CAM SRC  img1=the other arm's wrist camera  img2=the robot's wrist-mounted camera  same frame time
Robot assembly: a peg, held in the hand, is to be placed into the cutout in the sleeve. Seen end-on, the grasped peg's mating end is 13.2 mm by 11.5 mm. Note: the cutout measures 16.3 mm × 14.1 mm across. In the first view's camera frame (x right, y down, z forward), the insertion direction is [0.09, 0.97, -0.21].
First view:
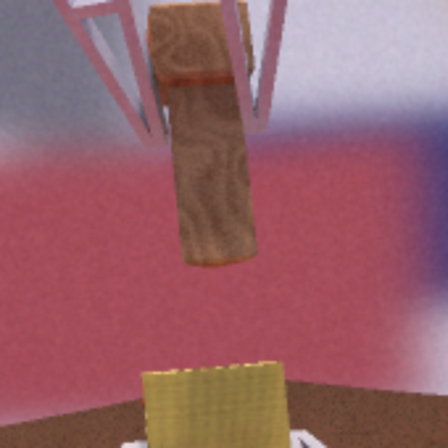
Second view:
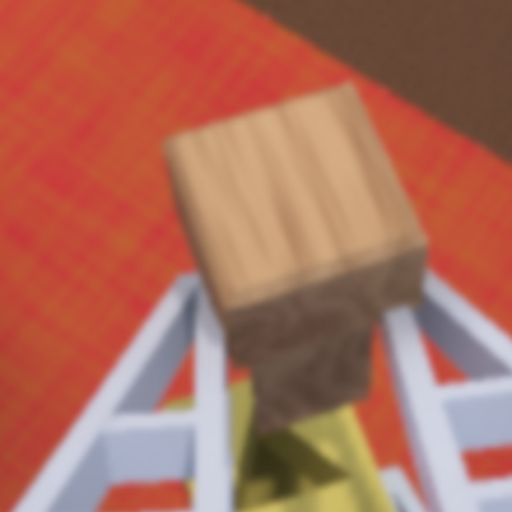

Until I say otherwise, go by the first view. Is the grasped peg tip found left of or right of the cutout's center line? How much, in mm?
right, 3.7 mm

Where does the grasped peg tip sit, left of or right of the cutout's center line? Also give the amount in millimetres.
right, 3.7 mm

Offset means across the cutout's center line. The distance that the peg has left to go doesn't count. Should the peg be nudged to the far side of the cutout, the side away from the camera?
No

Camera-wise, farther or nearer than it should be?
Farther

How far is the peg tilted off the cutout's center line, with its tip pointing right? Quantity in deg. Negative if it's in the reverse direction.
1

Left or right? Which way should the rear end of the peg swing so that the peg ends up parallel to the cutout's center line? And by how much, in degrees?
right, 1°

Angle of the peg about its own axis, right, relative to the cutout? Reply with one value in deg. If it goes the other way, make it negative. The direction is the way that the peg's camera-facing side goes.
1

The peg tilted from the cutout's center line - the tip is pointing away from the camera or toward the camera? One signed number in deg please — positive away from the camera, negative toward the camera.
1
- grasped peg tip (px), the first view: [218, 264]
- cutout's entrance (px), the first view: [206, 368]
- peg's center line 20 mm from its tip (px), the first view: [206, 155]
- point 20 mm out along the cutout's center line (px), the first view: [196, 254]
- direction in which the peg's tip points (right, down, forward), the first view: [0.11, 0.98, -0.19]
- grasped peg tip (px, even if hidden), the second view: [302, 391]
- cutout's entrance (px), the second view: [278, 464]
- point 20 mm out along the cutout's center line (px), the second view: [273, 403]
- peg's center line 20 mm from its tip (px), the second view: [298, 317]
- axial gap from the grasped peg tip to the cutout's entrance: 18.1 mm
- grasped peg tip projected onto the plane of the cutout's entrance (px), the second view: [304, 447]
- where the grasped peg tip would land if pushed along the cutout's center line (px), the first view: [227, 366]

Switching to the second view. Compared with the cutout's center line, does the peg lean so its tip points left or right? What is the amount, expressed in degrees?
right, 1°

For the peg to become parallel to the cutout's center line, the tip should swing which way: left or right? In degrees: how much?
left, 1°
